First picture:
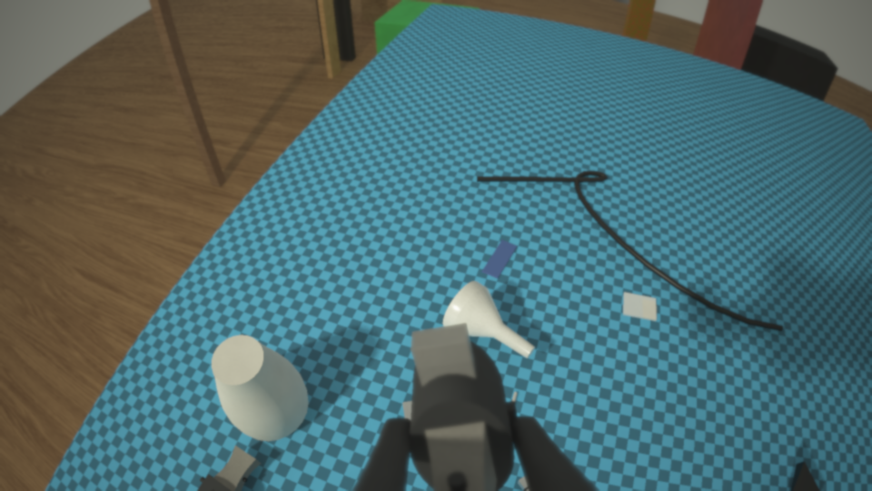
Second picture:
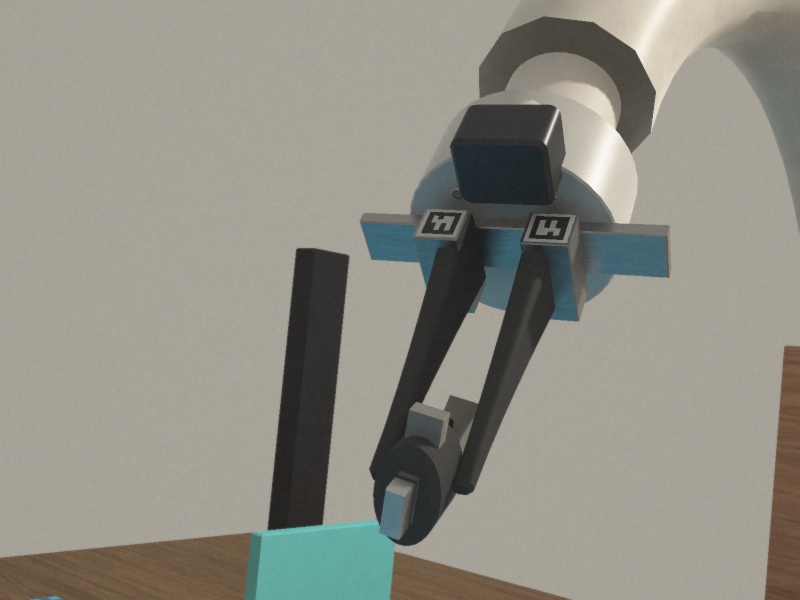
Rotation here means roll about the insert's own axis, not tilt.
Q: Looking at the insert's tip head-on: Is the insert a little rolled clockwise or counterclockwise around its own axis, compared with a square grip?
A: Clockwise
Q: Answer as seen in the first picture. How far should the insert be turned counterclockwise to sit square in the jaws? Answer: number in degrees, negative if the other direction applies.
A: -12
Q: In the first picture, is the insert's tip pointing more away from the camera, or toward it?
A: Away
